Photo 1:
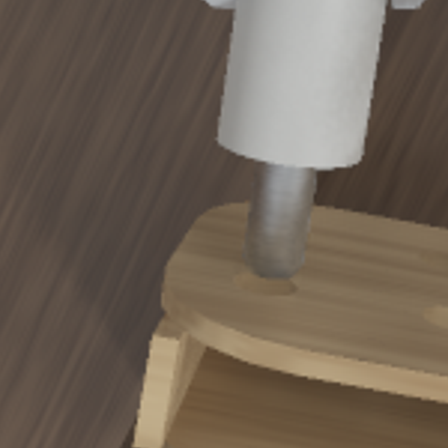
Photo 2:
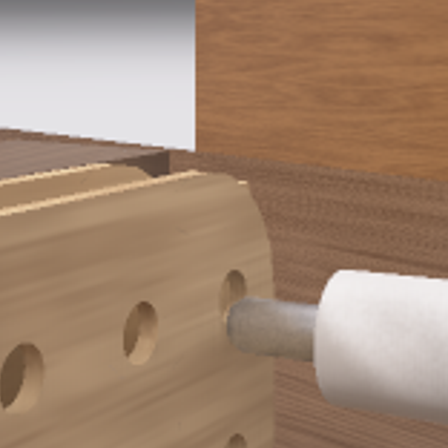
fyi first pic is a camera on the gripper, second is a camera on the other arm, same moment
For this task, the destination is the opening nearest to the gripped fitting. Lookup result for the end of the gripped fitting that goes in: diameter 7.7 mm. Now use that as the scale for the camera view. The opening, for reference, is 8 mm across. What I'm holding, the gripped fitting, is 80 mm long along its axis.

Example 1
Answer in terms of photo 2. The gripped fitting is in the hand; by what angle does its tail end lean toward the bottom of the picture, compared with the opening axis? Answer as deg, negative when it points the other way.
-2
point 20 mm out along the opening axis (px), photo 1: [294, 127]
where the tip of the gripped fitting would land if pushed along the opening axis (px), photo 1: [270, 275]
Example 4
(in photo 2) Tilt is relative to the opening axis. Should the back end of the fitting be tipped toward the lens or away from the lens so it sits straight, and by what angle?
Toward the lens, 2°
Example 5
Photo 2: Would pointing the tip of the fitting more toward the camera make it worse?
Yes
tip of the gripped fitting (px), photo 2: [236, 322]
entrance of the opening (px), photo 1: [265, 284]
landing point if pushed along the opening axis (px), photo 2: [232, 322]
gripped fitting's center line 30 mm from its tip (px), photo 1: [306, 37]
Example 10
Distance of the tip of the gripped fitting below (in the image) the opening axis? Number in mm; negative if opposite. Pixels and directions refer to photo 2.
3
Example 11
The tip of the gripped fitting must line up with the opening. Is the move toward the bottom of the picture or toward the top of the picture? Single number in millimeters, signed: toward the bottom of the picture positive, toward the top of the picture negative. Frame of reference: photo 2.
-3
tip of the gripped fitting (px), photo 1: [271, 270]
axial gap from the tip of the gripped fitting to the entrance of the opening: 1 mm
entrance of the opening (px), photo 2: [233, 297]
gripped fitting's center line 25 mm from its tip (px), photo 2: [404, 345]
